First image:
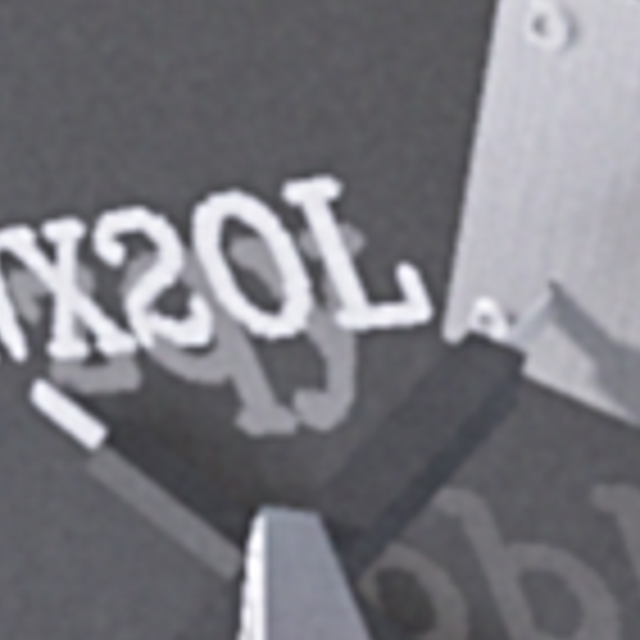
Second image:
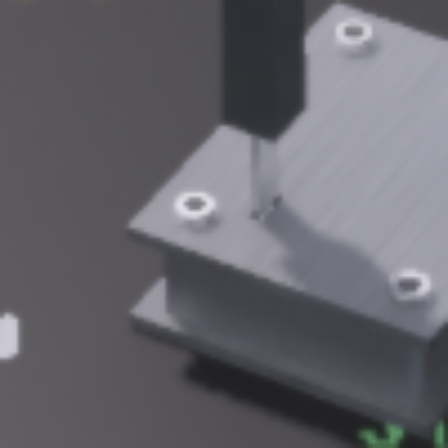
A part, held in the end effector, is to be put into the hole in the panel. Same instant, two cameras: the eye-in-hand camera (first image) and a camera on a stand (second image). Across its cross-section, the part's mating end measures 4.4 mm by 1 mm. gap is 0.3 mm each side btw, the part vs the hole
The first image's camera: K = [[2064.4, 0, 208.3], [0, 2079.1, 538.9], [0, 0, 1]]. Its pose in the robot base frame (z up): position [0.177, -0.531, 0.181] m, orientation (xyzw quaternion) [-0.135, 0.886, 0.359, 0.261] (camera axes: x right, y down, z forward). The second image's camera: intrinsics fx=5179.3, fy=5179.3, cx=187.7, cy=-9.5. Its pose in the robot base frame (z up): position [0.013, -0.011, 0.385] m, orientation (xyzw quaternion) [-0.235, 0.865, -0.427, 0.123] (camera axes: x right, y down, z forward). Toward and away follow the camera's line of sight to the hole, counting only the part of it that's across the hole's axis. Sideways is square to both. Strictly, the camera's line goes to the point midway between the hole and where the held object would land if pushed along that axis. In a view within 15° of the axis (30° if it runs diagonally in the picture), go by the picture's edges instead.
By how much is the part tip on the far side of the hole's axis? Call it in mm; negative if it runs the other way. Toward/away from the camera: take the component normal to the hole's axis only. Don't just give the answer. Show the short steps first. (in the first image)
The first image: tip at x=551, y=302, hole at x=552, y=300
The second image: tip at x=265, y=205, hole at x=265, y=206
Let g be the gap along the axis, d the offset away from the first image's camera, and s the offset to the right in the first image
s ≈ 0.0 mm
In the first image it looks 0.2 mm out along the axis: 0.66 g + 0.75 d = 0.2
In the second image it looks 0.1 mm out along the axis: 0.77 g - 0.37 d - 0.52 s = 0.1
Solving: g = 0.2 mm, d = 0.1 mm
Answer: +0.1
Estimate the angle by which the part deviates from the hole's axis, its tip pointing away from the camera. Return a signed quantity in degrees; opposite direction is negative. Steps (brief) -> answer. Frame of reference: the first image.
If it were straight, the part would be seen about 42° from end-on
It's seen about 42° from end-on
Its rear end leans 42 - 42 = 0°
Answer: 0
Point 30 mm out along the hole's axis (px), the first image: x=410, y=455
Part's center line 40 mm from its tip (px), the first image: x=355, y=517
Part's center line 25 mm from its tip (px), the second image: x=263, y=29
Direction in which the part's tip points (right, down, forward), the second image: [0.02, 0.79, 0.61]
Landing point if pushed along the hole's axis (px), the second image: x=265, y=206
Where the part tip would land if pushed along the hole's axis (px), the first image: x=552, y=301
